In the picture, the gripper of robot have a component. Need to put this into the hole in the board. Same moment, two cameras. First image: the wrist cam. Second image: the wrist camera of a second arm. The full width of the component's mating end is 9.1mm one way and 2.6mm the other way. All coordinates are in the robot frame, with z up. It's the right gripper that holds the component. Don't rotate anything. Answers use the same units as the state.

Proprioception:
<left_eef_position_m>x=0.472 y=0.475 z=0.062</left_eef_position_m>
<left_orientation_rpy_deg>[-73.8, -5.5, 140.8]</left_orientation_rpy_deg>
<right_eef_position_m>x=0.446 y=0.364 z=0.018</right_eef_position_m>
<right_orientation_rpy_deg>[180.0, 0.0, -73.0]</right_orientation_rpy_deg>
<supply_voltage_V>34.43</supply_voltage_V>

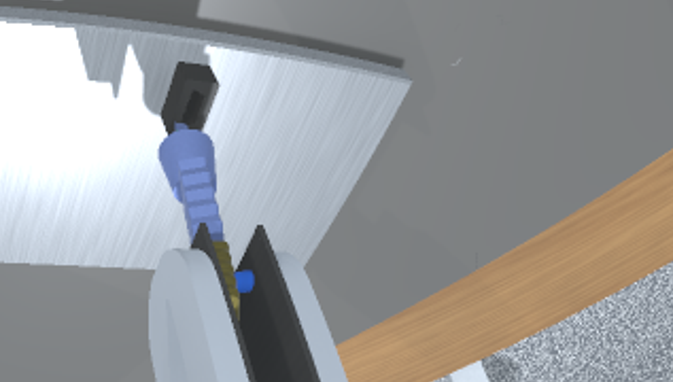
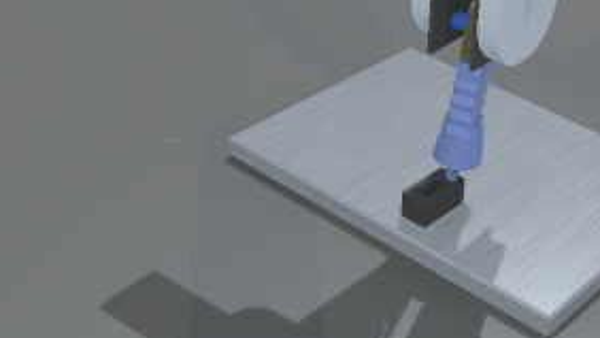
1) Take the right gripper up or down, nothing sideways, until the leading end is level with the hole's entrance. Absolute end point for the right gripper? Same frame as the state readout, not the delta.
x=0.446 y=0.364 z=0.017

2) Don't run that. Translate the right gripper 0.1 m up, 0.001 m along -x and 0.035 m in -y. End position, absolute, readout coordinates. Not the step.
x=0.445 y=0.329 z=0.118
